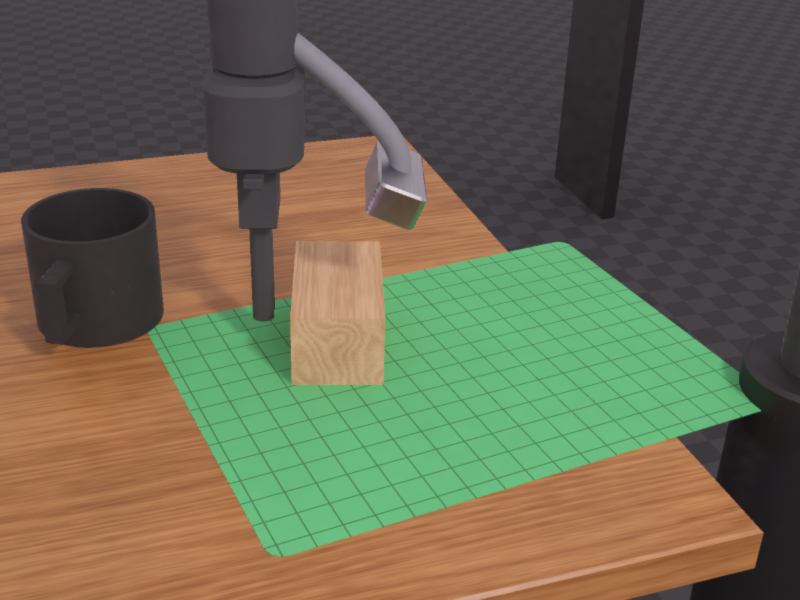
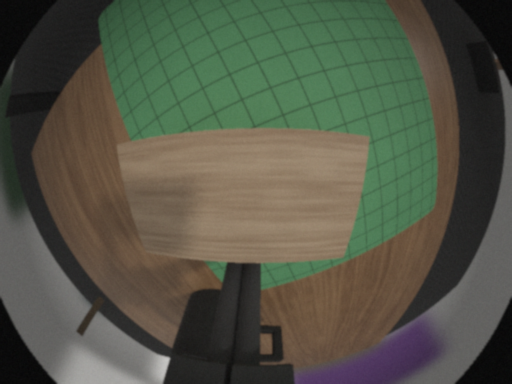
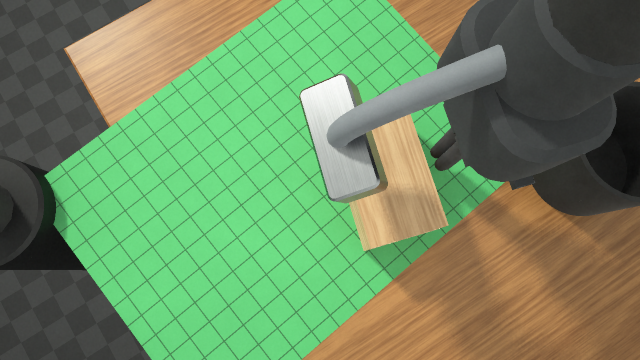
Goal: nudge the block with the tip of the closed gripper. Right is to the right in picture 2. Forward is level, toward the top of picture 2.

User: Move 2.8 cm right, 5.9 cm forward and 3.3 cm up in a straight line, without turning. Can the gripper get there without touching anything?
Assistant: No.
